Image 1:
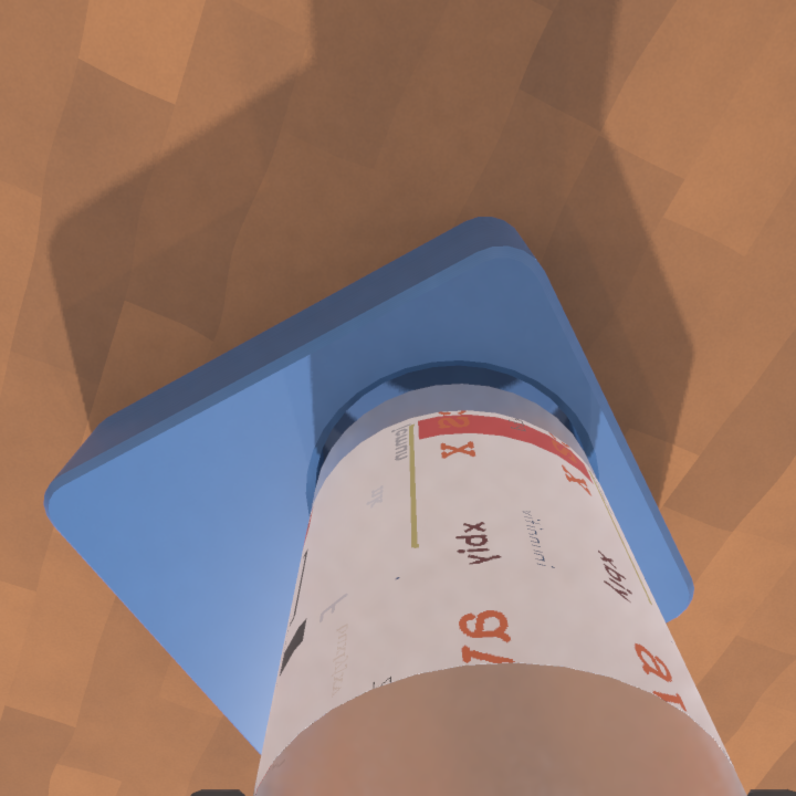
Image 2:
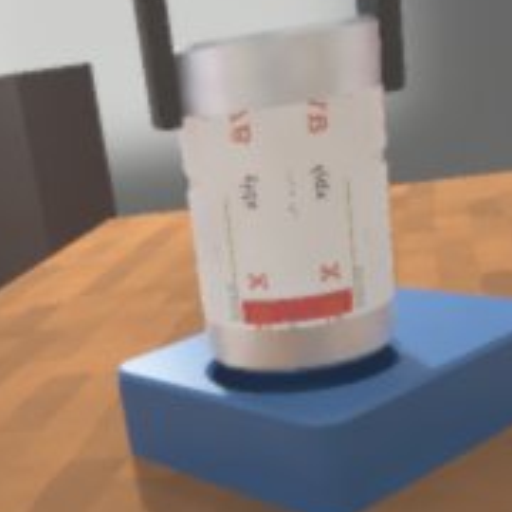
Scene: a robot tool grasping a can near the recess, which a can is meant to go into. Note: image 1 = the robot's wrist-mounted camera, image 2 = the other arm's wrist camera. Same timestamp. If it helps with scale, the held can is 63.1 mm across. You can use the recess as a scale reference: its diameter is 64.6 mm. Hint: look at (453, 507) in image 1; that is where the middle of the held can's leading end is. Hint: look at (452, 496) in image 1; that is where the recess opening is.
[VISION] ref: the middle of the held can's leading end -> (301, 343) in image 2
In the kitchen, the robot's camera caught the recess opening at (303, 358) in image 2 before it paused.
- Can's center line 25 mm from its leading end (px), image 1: (462, 578)
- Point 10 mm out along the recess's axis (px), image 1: (455, 520)
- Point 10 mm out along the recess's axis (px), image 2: (300, 330)
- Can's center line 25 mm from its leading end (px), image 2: (294, 271)
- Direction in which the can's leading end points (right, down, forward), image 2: [0.15, 0.91, 0.39]
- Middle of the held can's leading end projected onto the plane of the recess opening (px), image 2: (303, 359)
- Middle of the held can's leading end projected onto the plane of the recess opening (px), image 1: (452, 494)

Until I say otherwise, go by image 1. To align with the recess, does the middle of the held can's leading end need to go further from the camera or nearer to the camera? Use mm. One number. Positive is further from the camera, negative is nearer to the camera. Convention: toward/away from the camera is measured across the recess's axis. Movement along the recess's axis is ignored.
1

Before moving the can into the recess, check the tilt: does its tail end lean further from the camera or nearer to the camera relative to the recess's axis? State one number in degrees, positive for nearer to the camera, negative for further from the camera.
0

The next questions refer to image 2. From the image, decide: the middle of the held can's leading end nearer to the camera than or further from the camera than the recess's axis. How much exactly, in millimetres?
Nearer, 1 mm

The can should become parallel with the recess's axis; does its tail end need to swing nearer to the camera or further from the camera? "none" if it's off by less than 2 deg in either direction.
none
